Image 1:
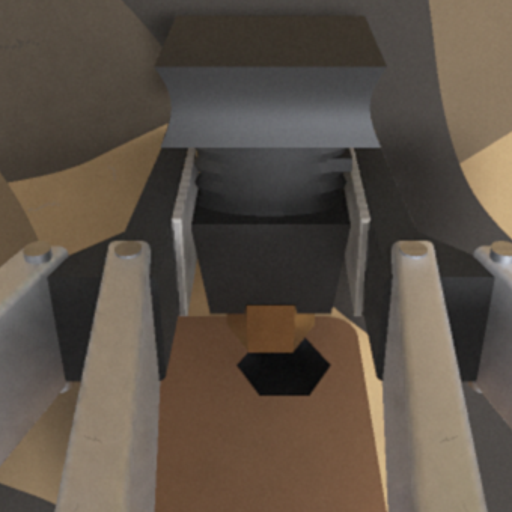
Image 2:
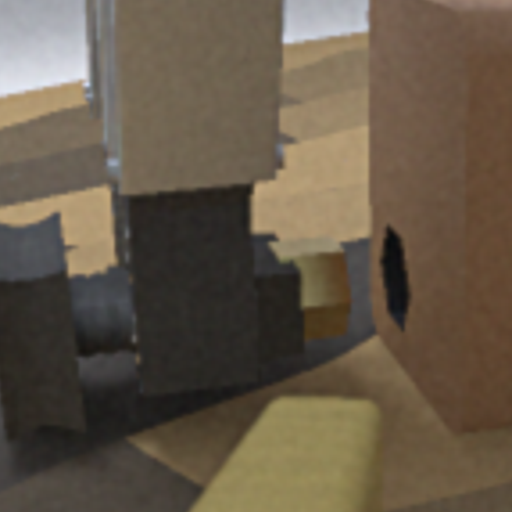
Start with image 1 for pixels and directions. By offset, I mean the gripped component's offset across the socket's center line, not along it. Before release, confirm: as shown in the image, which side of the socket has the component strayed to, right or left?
Left
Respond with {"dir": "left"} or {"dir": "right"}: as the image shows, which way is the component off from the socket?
{"dir": "left"}
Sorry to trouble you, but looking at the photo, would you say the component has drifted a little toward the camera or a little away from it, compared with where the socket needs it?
toward
